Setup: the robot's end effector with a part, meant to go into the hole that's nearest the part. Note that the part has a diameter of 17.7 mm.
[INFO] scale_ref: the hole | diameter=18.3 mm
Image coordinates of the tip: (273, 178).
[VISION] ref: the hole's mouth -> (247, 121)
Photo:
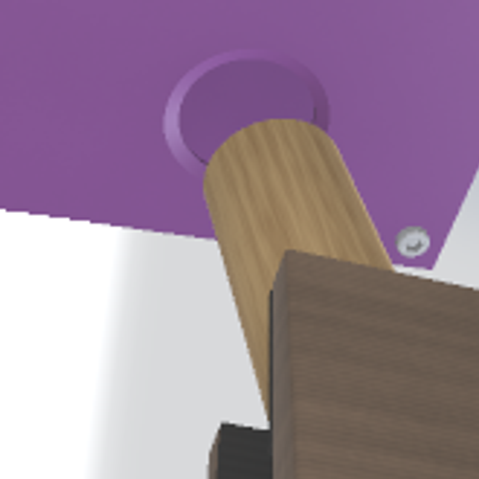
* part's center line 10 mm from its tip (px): (291, 227)
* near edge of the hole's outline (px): (236, 63)
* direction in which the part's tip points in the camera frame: [-0.22, -0.56, 0.80]
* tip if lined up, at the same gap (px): (256, 171)
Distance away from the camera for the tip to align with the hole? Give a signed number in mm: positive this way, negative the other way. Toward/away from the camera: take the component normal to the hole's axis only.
-1.4
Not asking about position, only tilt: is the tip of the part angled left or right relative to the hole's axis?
left
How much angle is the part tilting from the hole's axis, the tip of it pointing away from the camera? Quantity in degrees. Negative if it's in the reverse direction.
-1
